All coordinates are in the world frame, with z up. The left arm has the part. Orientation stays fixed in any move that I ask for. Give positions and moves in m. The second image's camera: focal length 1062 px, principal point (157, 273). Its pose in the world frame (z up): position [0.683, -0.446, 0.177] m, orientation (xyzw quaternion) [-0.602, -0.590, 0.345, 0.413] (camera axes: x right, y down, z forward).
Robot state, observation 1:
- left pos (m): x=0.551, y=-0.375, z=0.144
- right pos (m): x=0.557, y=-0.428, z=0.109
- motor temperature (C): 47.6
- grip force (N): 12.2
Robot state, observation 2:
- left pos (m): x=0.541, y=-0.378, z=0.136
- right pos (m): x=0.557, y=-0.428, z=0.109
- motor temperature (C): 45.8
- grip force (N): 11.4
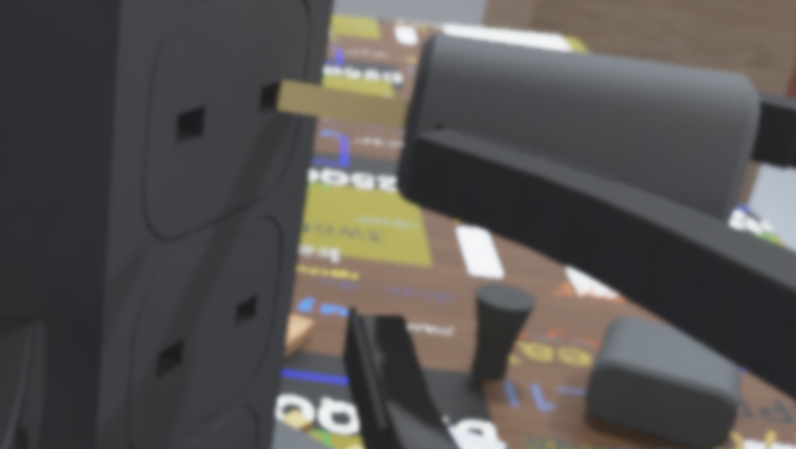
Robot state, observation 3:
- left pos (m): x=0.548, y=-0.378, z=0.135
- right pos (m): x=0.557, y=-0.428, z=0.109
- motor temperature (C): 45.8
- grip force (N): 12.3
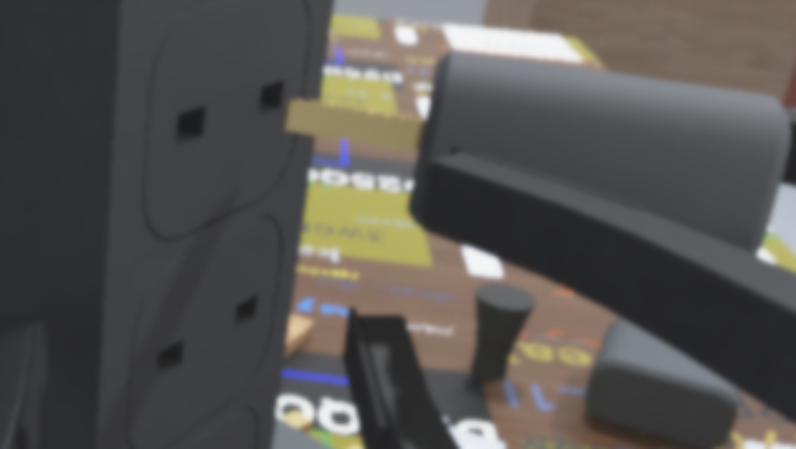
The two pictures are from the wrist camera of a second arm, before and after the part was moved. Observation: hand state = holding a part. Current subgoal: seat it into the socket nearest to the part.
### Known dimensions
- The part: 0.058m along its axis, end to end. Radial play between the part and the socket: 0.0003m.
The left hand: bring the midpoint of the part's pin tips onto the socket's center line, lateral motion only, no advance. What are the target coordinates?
x=0.550, y=-0.380, z=0.134

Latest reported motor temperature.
45.8 C
